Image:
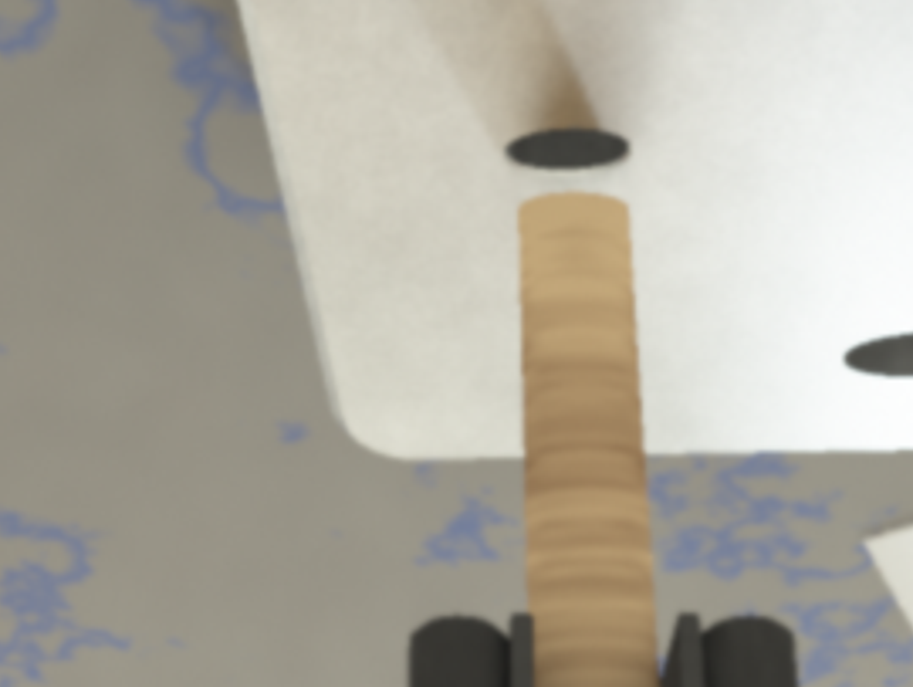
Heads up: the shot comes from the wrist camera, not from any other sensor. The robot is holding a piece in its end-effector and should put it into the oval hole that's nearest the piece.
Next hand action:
Twist the piece 2° anticlockwise, as seen from its back end. Shift the piece 3.8 mm nearer to the camera. Then slide it straight in.
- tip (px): x=573, y=209
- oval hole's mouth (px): x=568, y=152
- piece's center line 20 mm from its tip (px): x=581, y=385
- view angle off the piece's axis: 44°
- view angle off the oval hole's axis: 44°
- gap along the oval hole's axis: 2.9 mm
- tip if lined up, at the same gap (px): x=568, y=177
